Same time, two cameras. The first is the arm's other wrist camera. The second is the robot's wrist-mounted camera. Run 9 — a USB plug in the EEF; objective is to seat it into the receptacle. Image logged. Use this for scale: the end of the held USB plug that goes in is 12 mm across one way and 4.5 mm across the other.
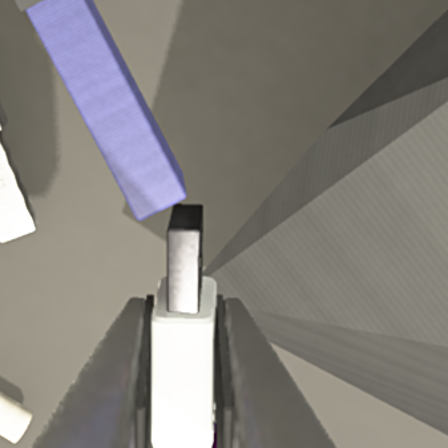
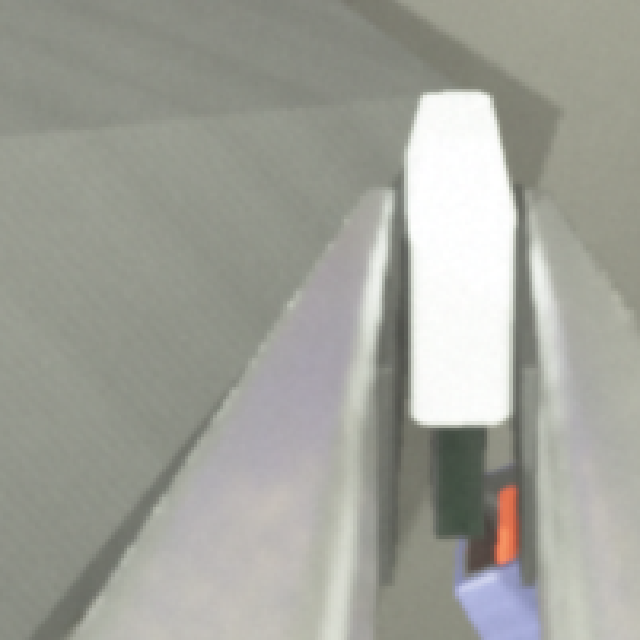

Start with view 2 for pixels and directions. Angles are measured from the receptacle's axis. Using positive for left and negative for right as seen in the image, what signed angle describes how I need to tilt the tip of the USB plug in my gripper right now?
-27°
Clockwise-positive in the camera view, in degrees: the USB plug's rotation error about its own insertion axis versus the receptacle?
-7°
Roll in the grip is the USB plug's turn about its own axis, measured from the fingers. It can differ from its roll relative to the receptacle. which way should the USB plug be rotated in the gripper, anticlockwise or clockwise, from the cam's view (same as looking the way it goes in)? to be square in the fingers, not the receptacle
clockwise
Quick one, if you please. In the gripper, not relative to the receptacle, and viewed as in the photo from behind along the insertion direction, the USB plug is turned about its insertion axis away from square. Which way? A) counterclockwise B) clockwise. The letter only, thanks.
A
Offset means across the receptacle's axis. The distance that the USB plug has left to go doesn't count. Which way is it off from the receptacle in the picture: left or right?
Left
